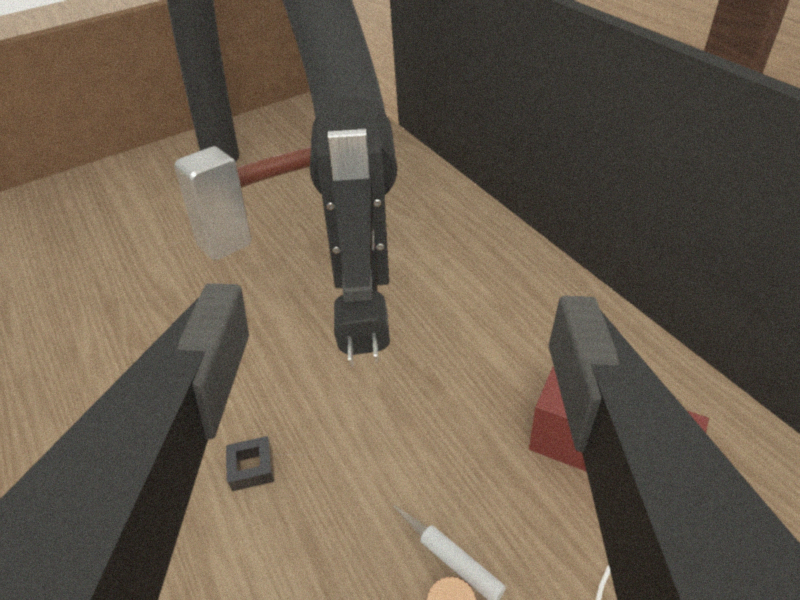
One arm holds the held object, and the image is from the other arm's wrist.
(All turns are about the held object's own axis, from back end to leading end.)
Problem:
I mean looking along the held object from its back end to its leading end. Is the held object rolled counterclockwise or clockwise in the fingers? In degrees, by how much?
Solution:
Clockwise, 5.0°

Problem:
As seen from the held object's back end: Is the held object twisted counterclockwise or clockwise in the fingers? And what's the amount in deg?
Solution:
Clockwise, 5.0°
